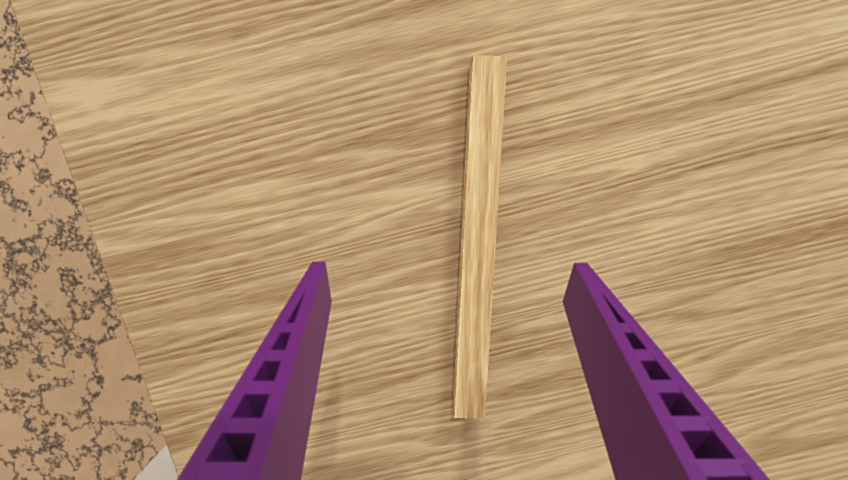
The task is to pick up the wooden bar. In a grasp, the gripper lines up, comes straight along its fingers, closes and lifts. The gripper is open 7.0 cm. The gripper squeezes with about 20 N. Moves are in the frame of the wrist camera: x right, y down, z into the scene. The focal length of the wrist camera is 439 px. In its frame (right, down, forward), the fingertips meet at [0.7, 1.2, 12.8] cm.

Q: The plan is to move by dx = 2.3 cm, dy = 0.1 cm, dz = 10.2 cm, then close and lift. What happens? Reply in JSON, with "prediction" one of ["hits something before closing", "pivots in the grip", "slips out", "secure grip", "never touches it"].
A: {"prediction": "never touches it"}

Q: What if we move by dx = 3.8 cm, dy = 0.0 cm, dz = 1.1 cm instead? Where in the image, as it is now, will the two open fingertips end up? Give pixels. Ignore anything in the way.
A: [458, 278] and [677, 279]

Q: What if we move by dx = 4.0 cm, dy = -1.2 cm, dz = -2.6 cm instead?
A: [475, 239] and [771, 240]

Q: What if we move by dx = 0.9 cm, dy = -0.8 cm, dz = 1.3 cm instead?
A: [366, 253] and [583, 253]

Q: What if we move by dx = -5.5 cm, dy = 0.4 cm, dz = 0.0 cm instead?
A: [140, 295] and [382, 296]
